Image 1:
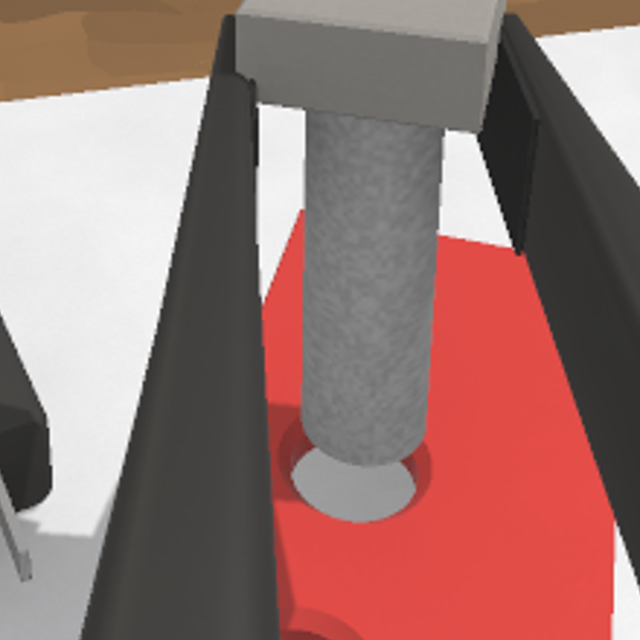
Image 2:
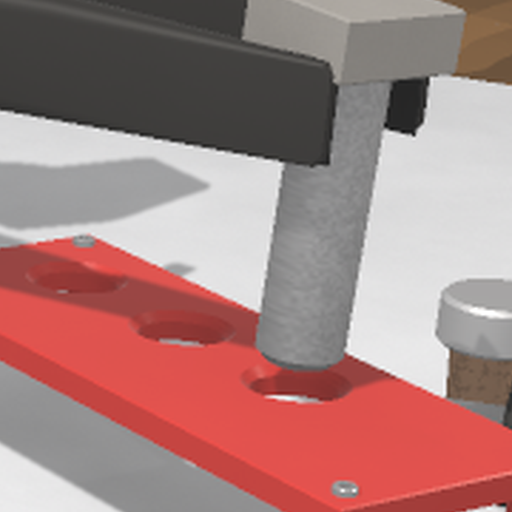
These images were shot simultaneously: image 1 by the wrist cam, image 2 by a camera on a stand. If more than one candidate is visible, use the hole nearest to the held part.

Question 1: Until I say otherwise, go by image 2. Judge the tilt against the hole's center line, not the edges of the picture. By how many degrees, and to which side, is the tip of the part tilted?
2° to the left
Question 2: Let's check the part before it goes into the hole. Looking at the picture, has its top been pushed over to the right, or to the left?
Right
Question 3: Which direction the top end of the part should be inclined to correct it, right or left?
It should be inclined to the left.
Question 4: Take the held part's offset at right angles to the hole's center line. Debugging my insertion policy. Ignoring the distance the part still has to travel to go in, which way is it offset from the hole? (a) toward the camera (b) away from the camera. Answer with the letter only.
a
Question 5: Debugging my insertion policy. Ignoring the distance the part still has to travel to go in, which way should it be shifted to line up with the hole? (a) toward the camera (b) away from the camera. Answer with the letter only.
b
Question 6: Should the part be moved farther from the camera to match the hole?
Yes
